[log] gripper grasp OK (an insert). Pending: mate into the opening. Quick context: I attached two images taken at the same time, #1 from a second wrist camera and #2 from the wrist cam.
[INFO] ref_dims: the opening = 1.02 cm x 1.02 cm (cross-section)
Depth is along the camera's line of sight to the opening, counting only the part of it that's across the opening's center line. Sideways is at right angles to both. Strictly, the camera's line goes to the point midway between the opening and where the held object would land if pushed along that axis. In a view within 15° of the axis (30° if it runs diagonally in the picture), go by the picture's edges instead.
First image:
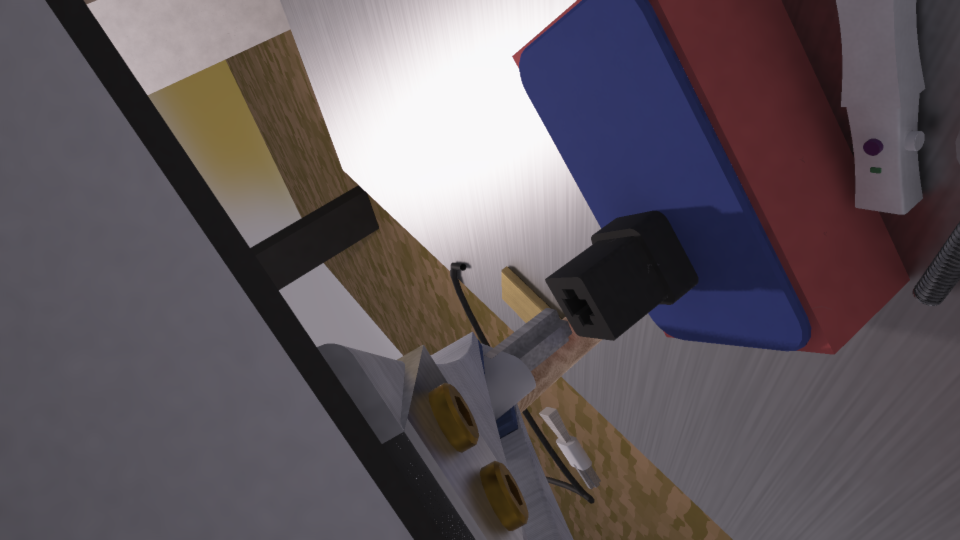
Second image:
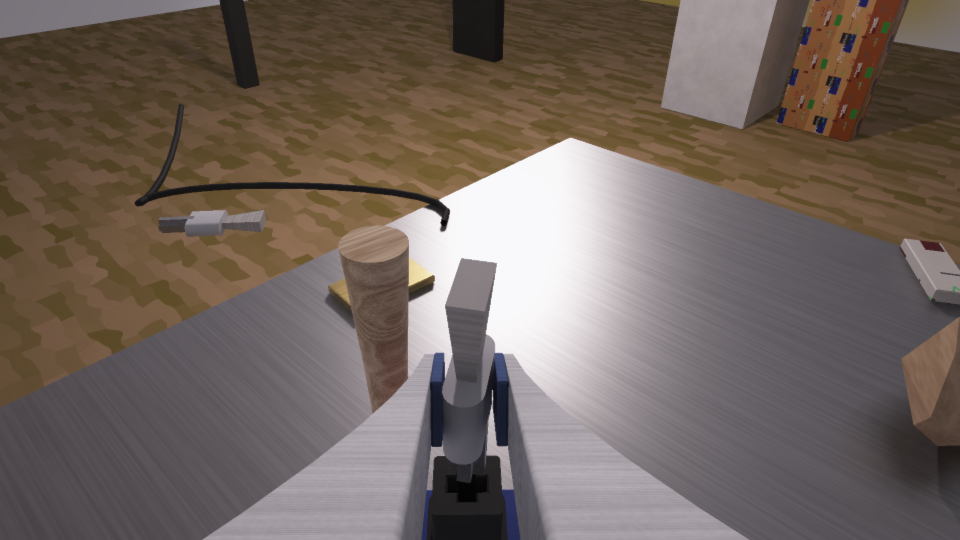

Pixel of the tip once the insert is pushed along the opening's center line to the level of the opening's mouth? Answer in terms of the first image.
(578, 308)
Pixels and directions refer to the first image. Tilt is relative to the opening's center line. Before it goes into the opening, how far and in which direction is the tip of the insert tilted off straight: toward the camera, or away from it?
4° away from the camera
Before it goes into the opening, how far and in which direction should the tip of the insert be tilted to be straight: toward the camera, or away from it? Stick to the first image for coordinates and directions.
4° toward the camera
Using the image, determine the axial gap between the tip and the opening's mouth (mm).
6.5
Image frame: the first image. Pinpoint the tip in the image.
(558, 323)
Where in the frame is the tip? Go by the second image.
(467, 467)
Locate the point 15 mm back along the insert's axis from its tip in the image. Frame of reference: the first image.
(512, 359)
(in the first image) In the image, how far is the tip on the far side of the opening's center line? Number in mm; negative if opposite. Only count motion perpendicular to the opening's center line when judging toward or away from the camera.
0.1
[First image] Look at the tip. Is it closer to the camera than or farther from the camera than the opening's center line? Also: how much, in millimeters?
0.1 mm farther
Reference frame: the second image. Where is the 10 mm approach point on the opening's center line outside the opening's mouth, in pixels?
(467, 458)
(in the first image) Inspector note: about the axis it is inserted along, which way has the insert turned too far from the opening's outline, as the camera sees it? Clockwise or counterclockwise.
clockwise
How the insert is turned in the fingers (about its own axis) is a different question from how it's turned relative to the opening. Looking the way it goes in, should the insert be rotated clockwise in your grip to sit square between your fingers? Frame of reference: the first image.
No
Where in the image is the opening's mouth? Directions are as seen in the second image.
(467, 483)
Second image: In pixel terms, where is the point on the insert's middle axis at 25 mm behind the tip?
(468, 402)
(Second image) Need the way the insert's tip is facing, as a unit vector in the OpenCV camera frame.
[-0.03, 0.78, 0.62]
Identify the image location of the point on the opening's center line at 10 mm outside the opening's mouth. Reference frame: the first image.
(547, 331)
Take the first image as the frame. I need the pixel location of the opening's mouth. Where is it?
(578, 308)
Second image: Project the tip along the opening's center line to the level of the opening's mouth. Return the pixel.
(467, 483)
